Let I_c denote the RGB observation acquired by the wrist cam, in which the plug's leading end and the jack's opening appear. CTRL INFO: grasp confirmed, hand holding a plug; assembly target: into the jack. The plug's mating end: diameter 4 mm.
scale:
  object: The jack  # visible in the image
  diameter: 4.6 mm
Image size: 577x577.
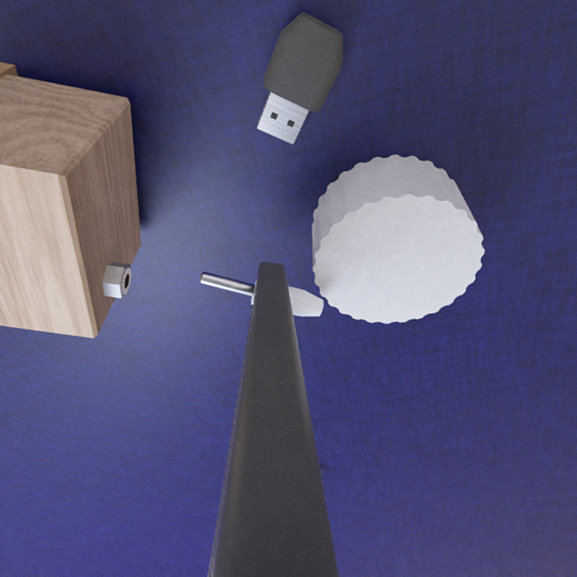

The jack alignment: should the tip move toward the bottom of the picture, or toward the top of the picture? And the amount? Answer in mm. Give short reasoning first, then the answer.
Tip at (200, 277), jack at (126, 281)
Gap along the axis ≈ 21.1 mm
Pushed straight in, it lands at (132, 266)
Its miss has a component of 15.3 px toward the top of the picture
Scale that way ≈ 3.24 px/mm
Offset = 15.3 / 3.24 = 4.7 mm
Final answer: 4.7 mm down

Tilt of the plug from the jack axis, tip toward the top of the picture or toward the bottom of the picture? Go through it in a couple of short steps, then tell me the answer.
Tip at (200, 277)
30 mm back along its center line: (289, 300)
If it were straight, that would be at (292, 291)
The difference has a component of 9.1 px toward the bottom of the picture
At about 3.03 px/mm, that's 9.1 / 3.03 = 3.0 mm
Its rear end leans asin(3.0 / 30) = 6° that way, so its tip points toward the top of the picture
Final answer: Up

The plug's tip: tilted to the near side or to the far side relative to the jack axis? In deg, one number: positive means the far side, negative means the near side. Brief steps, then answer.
If it were straight, the plug would be seen about 84° from end-on
It's seen about 90° from end-on
Its rear end leans 90 - 84 = 6° to the far side, so its tip points to the near side
Final answer: -6

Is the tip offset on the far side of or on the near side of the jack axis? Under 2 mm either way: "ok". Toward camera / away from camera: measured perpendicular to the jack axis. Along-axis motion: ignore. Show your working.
Tip at (200, 277), jack at (126, 281)
Gap along the axis ≈ 21.1 mm
Pushed straight in, it lands at (132, 266)
Its miss has a component of 3.7 px to the far side
Scale that way ≈ 0.91 px/mm
Offset = 3.7 / 0.91 = 4.1 mm
Final answer: Far side

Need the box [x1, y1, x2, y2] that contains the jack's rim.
[124, 273, 129, 288]

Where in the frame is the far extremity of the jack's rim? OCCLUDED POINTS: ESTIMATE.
(128, 281)

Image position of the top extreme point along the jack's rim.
(128, 273)

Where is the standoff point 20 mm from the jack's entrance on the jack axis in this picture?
(193, 291)

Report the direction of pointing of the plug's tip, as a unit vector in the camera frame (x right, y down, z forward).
[-0.95, -0.25, -0.21]
